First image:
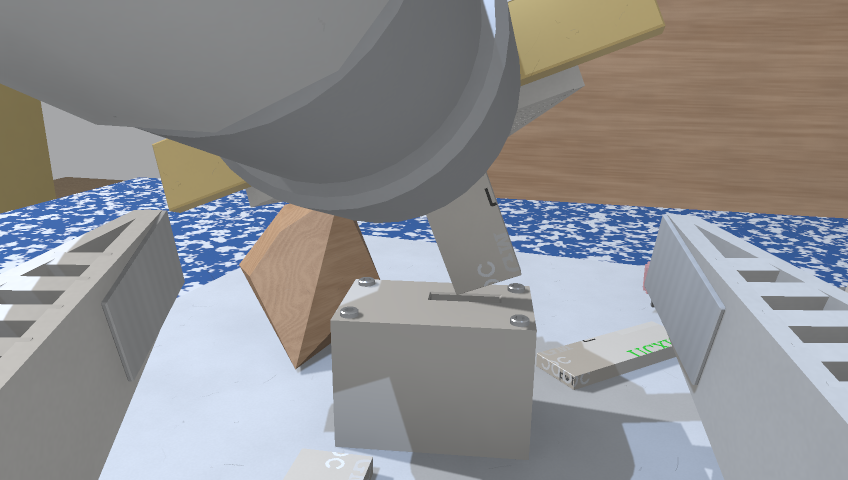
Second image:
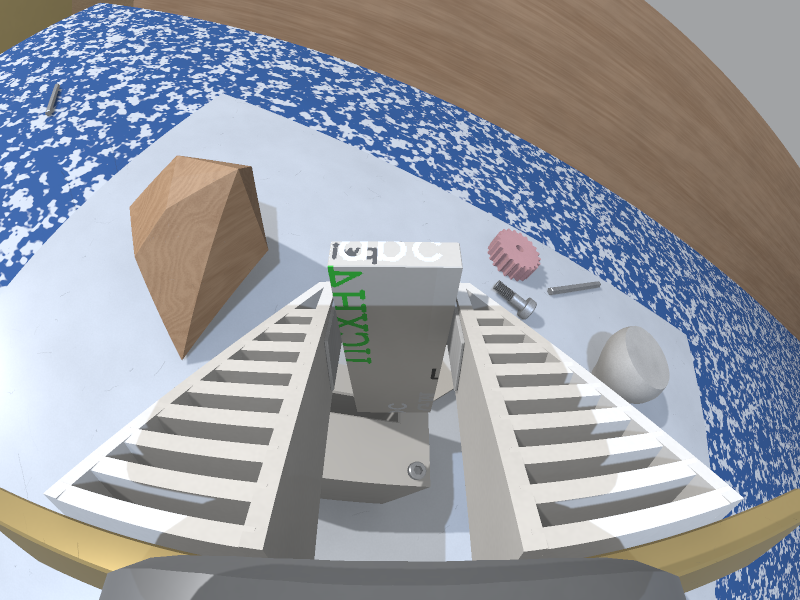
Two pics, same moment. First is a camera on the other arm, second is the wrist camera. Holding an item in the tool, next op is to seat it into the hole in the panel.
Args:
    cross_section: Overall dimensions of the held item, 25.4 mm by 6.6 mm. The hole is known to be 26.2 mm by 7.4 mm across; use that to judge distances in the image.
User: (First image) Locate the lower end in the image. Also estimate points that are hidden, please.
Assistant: (488, 282)

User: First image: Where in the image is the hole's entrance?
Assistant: (465, 297)

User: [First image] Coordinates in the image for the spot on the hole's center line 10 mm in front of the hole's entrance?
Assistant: (465, 272)

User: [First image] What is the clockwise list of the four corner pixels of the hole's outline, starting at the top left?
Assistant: (431, 292), (499, 295), (499, 302), (429, 299)

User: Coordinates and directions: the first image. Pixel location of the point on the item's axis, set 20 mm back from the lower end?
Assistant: (471, 234)

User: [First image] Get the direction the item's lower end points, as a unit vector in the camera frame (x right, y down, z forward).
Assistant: [0.35, 0.91, 0.23]

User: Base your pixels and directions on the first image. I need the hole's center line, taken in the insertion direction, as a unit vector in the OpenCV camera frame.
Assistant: [-0.01, 0.96, 0.28]

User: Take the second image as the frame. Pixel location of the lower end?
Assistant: (393, 404)

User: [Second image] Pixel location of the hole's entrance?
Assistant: (364, 406)

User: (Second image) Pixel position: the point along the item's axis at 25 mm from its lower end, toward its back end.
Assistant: (394, 373)

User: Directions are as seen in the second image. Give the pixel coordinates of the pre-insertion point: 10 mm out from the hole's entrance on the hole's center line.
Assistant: (373, 397)

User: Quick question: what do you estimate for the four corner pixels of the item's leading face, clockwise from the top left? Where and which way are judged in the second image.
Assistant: (358, 394), (429, 395), (430, 412), (357, 412)

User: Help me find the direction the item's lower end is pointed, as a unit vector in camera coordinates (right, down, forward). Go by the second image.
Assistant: [-0.02, 0.59, 0.81]

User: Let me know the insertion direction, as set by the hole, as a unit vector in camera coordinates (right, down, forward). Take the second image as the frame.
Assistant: [-0.37, 0.55, 0.75]

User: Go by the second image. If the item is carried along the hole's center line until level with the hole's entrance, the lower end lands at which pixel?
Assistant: (387, 409)

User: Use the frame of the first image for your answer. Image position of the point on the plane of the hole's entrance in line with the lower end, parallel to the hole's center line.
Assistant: (488, 298)

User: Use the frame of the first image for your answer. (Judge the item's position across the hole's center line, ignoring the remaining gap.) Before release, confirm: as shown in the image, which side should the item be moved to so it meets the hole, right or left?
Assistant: Left

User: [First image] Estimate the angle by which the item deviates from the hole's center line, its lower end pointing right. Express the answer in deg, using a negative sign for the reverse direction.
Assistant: 21.0

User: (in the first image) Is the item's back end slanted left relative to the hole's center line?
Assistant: Yes

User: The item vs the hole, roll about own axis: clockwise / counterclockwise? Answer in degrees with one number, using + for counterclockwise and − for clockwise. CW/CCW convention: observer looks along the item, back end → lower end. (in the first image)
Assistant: 0.0

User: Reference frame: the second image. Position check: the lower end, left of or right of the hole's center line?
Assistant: Right

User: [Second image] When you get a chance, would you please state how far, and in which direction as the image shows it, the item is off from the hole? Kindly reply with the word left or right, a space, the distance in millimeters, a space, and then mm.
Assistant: right 8.8 mm
